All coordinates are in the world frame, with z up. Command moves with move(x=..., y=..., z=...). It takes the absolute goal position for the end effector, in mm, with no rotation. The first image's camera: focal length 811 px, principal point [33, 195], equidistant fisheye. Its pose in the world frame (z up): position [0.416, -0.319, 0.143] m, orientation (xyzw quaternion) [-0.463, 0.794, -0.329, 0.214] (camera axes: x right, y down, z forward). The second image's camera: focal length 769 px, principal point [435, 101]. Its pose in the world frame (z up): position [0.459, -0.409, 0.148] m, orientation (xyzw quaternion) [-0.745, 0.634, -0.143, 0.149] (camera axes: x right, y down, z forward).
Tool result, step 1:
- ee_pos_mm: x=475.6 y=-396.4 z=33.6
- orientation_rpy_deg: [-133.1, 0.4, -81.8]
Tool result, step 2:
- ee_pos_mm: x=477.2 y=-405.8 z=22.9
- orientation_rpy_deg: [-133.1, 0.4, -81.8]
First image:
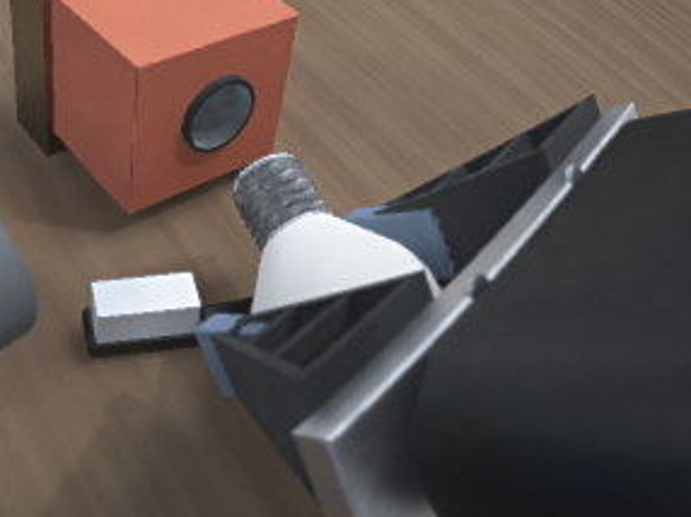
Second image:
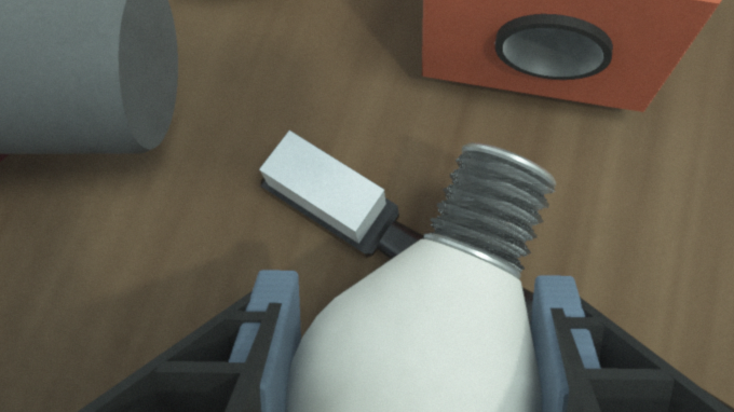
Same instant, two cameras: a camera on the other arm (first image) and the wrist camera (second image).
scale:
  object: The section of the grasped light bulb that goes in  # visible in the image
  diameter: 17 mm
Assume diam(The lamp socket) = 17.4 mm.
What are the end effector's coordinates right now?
x=477.2 y=-405.8 z=22.9
